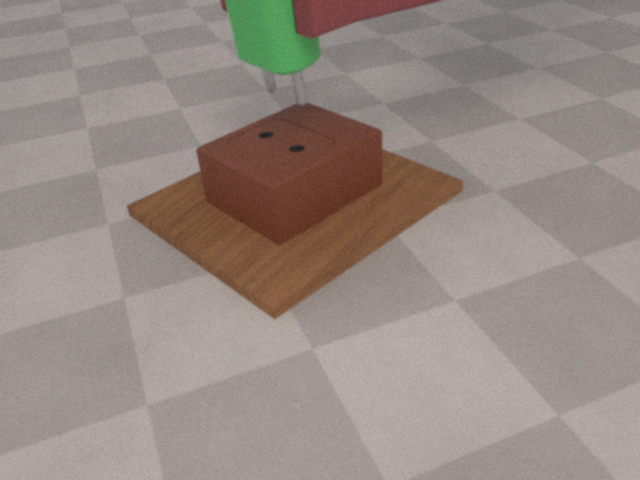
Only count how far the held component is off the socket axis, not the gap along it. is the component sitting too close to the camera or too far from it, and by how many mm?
too far from the camera, 3.6 mm
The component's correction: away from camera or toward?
Toward the camera.
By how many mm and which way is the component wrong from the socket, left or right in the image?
4.0 mm right
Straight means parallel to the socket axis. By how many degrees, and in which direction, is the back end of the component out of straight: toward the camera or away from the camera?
3°, toward the camera
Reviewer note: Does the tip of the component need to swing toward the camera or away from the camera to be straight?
The tip needs to swing 3° toward the camera.
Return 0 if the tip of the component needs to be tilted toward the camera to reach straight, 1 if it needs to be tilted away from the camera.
0
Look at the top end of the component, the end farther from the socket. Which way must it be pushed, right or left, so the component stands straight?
Right
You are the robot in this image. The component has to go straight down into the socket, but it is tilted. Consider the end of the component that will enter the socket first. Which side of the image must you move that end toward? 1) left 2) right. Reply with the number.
1
